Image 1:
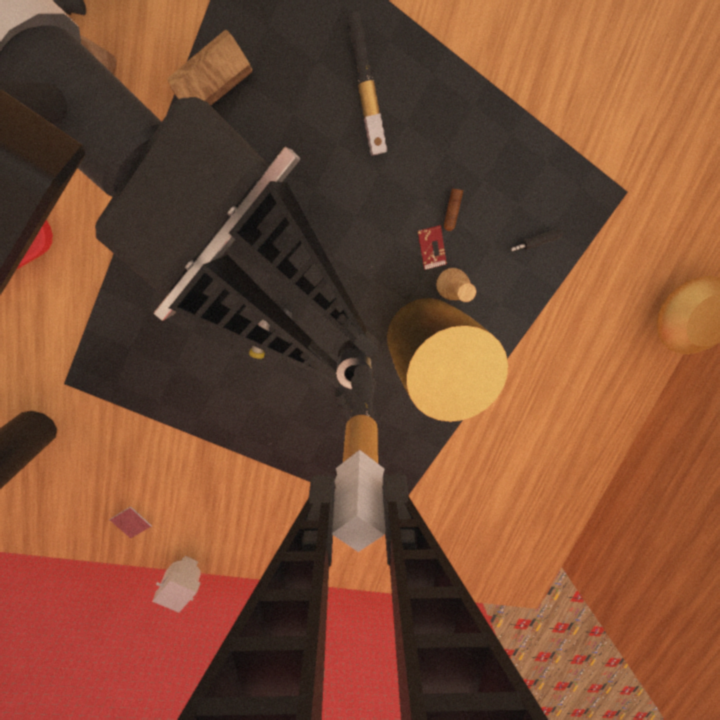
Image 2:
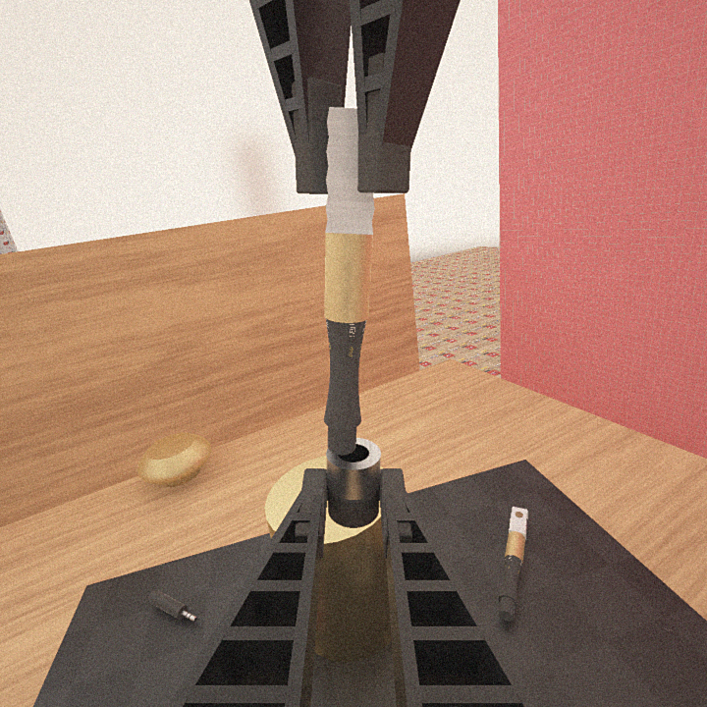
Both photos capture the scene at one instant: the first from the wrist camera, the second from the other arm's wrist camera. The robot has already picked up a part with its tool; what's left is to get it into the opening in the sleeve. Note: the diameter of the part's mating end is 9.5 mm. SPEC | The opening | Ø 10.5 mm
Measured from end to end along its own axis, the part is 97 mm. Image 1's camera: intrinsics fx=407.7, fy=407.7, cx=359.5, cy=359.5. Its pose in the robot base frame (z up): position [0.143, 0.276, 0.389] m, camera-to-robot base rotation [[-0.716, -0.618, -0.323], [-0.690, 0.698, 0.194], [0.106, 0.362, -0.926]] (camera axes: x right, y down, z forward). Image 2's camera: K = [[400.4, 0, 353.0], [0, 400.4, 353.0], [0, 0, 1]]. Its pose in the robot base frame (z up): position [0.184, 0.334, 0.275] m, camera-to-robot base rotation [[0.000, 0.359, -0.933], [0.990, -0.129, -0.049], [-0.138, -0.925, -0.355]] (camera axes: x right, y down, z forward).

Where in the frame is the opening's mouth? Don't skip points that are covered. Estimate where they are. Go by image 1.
(354, 373)

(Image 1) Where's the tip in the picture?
(363, 372)

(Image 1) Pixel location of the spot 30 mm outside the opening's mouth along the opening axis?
(354, 406)

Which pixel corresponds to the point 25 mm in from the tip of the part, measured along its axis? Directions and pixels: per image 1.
(362, 400)

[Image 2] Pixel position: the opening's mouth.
(353, 452)

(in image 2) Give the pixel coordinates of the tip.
(341, 446)

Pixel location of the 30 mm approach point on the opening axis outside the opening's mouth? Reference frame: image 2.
(353, 368)

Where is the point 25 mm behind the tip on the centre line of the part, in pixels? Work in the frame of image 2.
(344, 378)

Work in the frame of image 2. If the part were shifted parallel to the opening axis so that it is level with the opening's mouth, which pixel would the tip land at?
(341, 447)

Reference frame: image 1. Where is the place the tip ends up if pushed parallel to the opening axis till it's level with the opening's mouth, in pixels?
(363, 372)

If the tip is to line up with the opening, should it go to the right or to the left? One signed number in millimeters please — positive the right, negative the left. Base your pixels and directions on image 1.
-4.8

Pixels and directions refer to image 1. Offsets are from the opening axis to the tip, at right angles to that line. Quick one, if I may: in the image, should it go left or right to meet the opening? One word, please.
left

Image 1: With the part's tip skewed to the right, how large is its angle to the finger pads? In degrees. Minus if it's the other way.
2

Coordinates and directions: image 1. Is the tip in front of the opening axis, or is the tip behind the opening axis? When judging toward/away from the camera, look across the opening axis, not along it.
In front

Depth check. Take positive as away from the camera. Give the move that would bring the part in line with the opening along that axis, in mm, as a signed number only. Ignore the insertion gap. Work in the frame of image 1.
+0.7

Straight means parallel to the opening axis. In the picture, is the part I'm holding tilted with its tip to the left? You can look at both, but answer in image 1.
No

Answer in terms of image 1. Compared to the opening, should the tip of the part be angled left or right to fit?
Left.

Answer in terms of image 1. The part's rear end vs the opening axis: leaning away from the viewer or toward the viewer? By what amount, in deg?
Away, 1°
